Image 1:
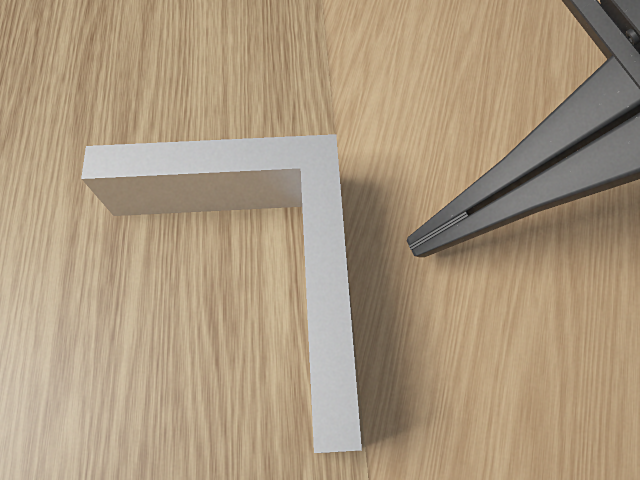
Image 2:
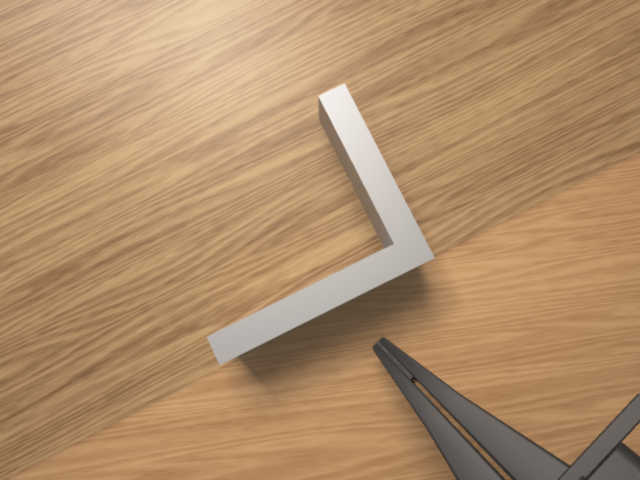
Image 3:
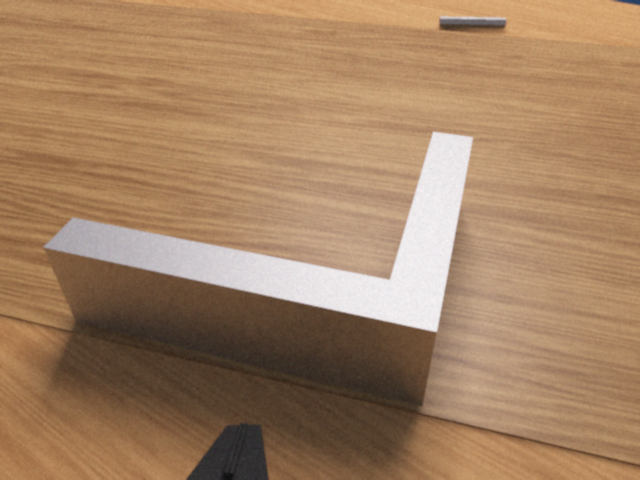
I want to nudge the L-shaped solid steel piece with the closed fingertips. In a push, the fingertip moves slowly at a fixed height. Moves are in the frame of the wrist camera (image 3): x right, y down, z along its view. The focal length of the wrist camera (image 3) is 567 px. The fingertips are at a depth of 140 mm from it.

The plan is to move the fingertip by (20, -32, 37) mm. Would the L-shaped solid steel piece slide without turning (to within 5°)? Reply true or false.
true

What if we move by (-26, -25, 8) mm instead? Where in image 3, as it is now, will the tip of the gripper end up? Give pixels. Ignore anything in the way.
(150, 331)

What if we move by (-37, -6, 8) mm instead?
(107, 404)
